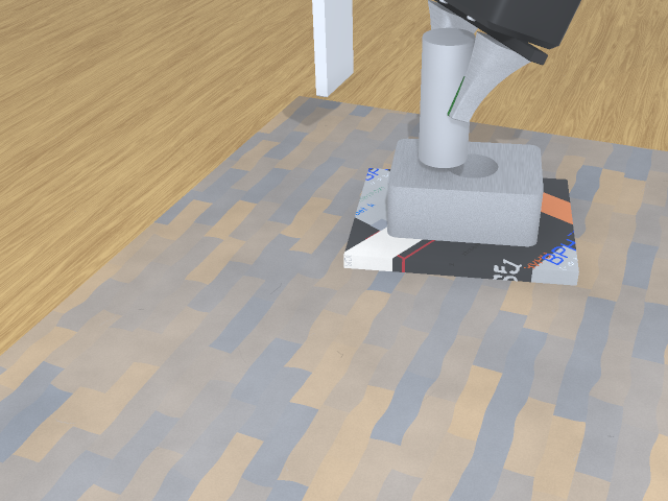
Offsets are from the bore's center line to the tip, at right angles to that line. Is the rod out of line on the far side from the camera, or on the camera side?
On the camera side, 2.8 mm.
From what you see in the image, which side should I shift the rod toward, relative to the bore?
The right
